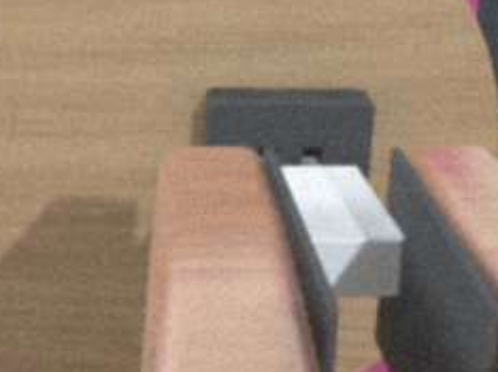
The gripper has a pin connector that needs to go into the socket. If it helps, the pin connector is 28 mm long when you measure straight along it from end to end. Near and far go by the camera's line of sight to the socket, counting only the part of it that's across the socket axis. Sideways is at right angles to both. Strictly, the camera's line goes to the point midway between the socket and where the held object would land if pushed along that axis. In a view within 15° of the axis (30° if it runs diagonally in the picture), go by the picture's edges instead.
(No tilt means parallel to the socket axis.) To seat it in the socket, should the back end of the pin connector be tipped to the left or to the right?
left
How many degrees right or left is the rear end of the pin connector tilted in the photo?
2° right.
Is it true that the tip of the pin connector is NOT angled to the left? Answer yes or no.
no
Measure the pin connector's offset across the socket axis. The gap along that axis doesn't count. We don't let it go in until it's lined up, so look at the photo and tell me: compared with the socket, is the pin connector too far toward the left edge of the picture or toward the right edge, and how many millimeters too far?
Toward the left edge, 1 mm
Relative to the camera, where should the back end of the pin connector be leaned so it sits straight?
Away from the camera
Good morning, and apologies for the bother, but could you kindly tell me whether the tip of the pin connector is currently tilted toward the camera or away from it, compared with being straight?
Away
